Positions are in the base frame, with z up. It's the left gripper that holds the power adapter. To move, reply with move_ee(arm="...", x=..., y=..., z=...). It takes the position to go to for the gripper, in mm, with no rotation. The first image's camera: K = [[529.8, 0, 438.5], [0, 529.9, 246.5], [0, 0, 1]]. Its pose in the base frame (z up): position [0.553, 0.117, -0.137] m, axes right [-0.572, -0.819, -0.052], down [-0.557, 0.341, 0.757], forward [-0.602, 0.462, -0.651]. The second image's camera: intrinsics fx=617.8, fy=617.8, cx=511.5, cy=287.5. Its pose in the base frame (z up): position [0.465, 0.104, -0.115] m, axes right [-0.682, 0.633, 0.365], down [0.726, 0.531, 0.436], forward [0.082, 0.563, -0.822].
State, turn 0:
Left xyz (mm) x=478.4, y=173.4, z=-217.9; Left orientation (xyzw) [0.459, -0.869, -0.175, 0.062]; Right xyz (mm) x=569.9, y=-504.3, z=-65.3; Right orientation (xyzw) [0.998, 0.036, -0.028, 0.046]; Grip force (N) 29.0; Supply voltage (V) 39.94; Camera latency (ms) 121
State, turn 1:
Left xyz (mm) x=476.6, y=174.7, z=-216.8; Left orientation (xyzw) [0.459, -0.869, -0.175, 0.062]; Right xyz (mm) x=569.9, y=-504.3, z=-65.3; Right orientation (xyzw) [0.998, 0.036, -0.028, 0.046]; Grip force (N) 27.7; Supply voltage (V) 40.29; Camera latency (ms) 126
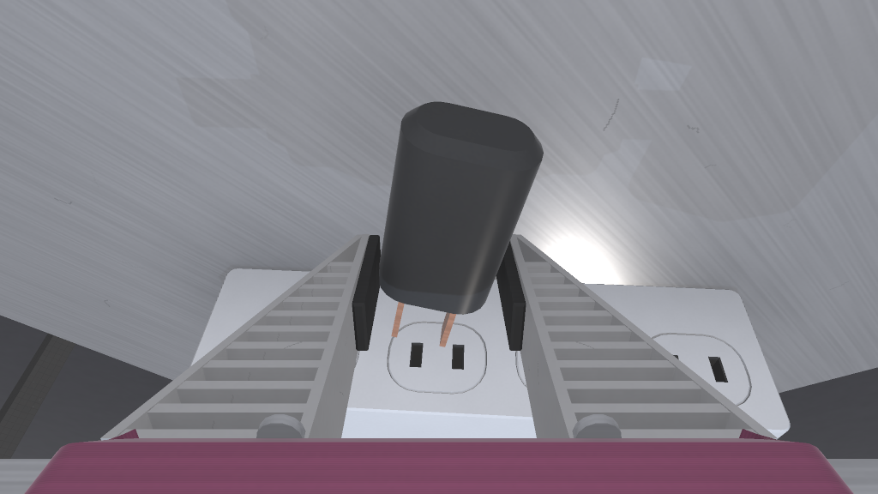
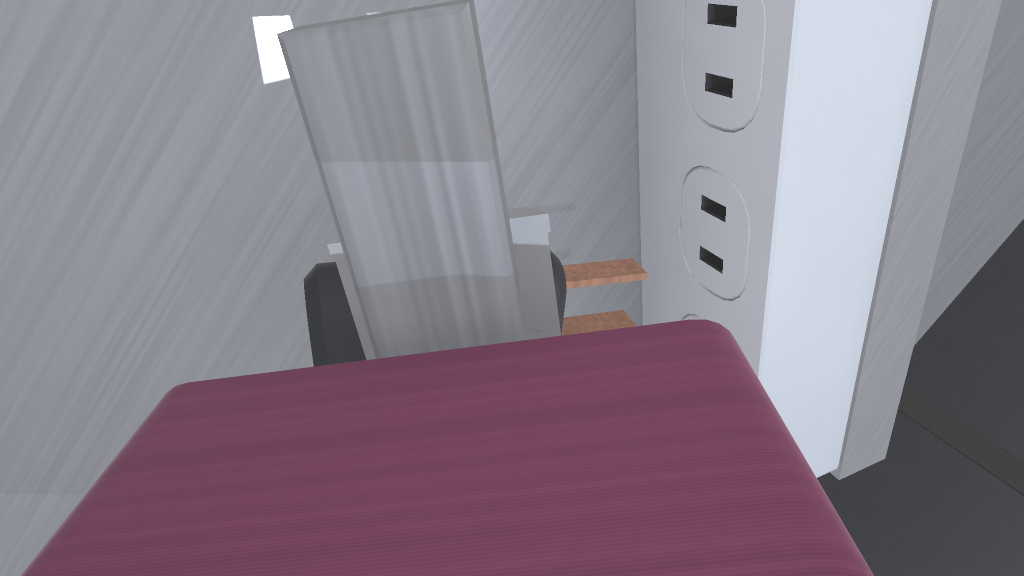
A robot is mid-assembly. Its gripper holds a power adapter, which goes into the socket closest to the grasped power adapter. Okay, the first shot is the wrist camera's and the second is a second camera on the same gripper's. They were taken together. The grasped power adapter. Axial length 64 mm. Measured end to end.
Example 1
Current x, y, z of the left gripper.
x=476.6, y=174.7, z=-216.8

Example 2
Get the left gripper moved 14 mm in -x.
move_ee(arm="left", x=462.6, y=174.7, z=-216.8)

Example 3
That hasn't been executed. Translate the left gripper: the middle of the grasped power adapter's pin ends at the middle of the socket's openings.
move_ee(arm="left", x=454.7, y=184.8, z=-223.4)
